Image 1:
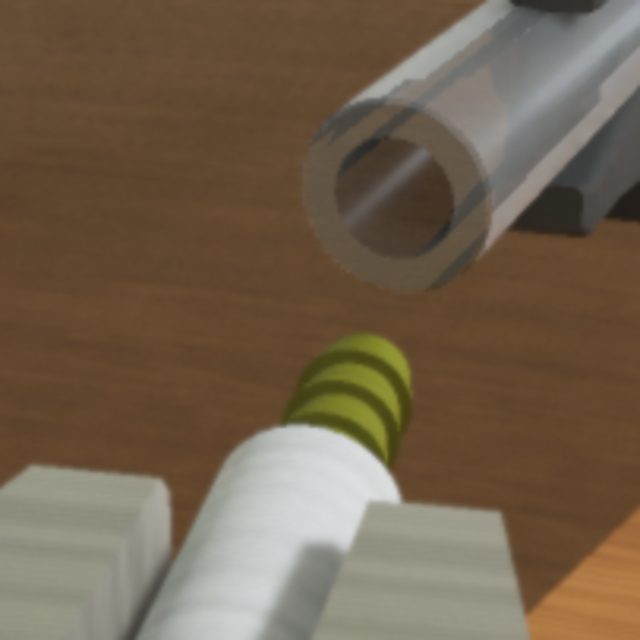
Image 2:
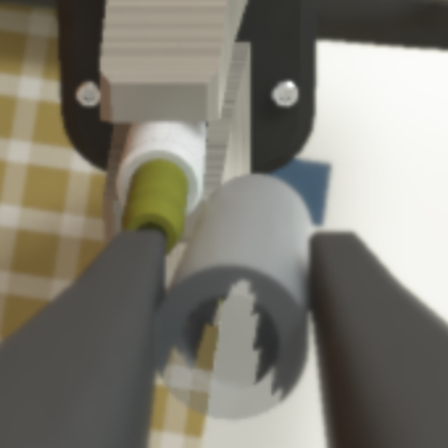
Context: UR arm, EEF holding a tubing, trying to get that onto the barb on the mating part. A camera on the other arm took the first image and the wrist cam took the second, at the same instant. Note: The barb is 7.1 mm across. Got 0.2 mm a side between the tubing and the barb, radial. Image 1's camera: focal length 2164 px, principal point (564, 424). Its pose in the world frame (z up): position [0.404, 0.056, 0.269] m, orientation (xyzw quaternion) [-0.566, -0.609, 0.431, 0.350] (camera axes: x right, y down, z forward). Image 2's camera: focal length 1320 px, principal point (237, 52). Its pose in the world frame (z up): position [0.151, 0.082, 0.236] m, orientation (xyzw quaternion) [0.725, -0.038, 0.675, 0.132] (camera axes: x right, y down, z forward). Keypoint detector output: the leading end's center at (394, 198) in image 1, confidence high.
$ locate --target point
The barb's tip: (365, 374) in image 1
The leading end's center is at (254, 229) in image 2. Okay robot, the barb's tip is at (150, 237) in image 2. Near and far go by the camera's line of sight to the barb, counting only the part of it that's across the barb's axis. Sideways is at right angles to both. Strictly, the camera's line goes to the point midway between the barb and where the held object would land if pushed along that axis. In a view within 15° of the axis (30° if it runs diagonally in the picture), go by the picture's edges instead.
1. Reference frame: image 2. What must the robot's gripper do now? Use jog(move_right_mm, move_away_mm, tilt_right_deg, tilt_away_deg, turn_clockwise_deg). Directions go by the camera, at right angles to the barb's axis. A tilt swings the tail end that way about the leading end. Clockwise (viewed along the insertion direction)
jog(-11.0, 2.2, 4, 9, 0)
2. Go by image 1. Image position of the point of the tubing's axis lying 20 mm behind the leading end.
(495, 108)
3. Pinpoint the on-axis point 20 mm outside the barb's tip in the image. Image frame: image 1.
(419, 245)
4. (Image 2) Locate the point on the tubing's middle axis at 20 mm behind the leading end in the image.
(244, 275)
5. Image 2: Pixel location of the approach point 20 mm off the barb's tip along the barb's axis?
(137, 319)
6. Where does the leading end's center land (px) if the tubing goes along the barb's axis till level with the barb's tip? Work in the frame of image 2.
(254, 224)
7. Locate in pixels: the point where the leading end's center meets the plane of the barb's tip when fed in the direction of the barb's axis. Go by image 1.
(390, 206)
